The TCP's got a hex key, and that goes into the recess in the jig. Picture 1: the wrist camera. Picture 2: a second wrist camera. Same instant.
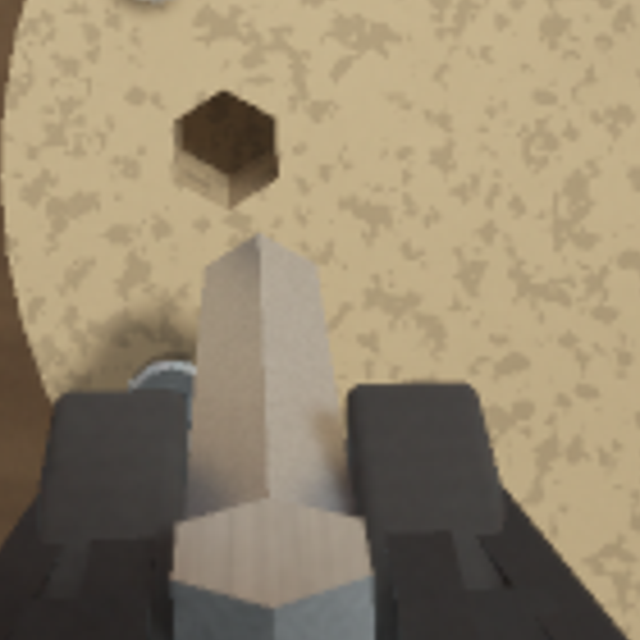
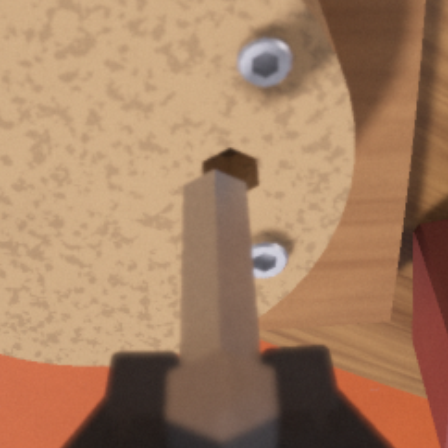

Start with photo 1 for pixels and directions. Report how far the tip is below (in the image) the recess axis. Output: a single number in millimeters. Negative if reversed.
6

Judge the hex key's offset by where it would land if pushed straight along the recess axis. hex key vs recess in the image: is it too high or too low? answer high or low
low

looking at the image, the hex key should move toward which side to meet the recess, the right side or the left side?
the left side

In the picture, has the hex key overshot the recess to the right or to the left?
It has overshot to the right.
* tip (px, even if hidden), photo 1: [261, 296]
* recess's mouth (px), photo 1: [225, 149]
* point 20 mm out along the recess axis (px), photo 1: [222, 231]
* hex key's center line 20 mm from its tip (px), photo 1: [266, 433]
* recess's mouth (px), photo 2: [230, 173]
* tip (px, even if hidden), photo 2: [215, 195]
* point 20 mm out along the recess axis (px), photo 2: [237, 280]
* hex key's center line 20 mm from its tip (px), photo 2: [219, 324]
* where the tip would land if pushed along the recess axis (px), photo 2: [213, 135]
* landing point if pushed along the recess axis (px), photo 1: [259, 238]
